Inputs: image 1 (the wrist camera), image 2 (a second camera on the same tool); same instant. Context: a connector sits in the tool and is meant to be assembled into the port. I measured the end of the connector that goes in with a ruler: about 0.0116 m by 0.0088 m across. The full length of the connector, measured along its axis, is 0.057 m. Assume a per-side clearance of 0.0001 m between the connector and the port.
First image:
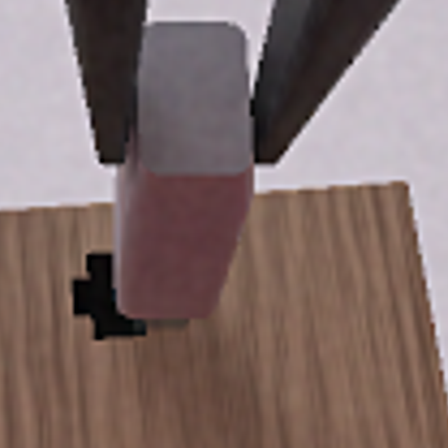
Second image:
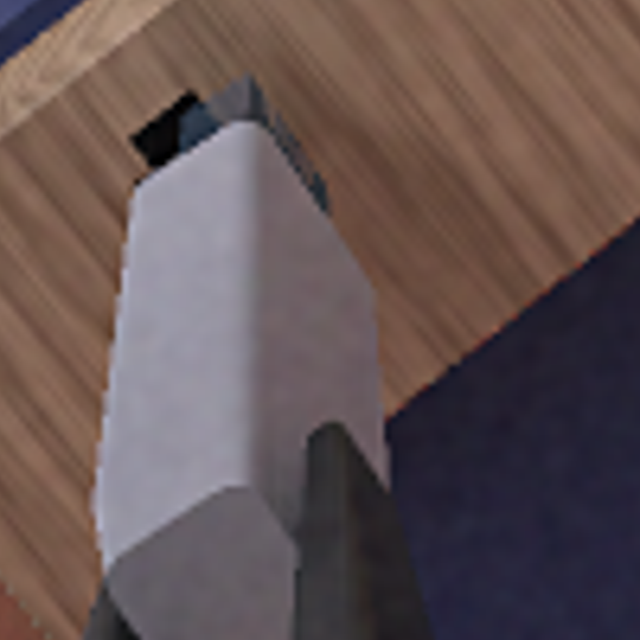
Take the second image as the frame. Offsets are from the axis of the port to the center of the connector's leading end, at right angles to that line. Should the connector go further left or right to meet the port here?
left
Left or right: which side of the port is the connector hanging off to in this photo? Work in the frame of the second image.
right
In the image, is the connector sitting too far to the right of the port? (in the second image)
Yes
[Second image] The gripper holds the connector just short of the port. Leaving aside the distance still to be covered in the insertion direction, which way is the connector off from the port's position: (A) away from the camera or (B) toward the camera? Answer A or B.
B
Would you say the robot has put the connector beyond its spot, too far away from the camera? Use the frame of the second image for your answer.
No
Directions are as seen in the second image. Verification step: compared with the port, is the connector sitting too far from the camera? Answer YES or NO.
NO
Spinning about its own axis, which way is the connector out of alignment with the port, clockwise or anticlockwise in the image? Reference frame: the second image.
It's out clockwise.
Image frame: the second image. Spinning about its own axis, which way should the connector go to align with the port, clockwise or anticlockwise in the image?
It should go anticlockwise.
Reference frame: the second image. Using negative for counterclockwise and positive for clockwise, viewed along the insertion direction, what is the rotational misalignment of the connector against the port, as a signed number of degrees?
+4.7°
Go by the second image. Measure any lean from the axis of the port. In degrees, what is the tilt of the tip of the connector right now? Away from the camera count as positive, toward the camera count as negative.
-1.7°
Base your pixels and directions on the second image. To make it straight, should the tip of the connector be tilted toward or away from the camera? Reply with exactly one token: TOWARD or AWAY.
AWAY
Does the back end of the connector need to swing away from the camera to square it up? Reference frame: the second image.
No
